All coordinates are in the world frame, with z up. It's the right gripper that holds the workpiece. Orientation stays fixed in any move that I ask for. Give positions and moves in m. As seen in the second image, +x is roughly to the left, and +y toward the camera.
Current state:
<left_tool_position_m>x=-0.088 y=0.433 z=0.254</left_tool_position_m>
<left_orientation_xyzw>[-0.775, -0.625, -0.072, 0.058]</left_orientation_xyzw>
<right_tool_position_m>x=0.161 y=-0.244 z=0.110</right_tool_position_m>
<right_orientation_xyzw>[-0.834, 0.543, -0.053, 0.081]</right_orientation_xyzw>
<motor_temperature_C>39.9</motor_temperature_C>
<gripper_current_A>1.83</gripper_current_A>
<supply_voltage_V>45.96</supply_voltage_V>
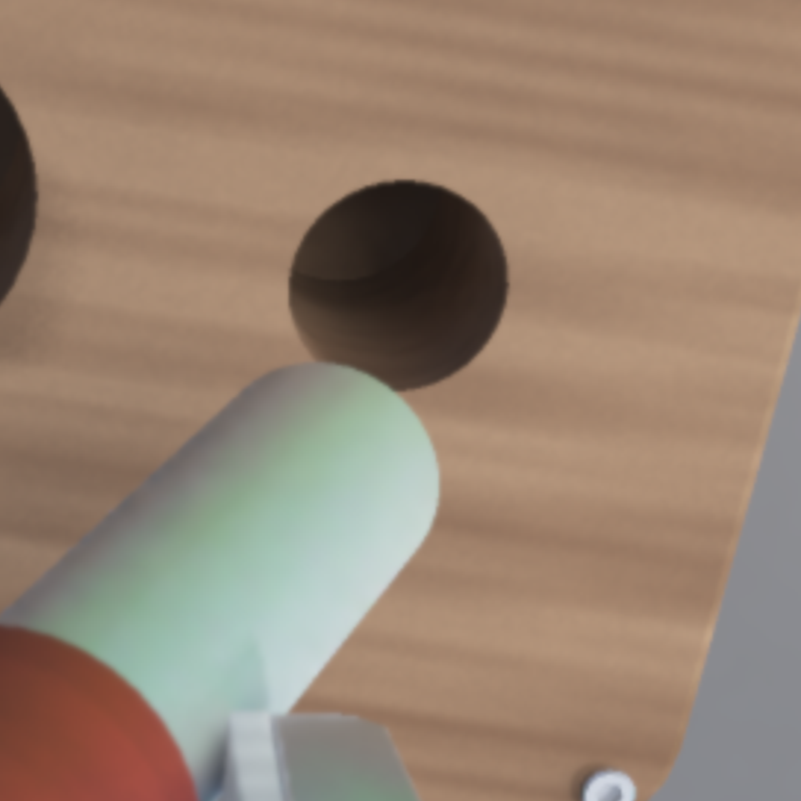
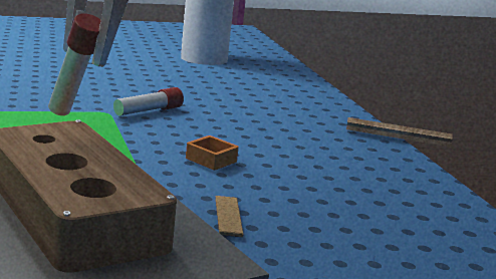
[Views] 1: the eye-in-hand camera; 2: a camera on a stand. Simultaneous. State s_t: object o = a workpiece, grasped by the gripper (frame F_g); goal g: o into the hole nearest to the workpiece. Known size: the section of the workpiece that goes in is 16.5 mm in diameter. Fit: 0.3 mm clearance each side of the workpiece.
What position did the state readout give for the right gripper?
x=0.161 y=-0.244 z=0.110
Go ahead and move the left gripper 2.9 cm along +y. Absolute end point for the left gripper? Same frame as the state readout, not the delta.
x=-0.088 y=0.462 z=0.254
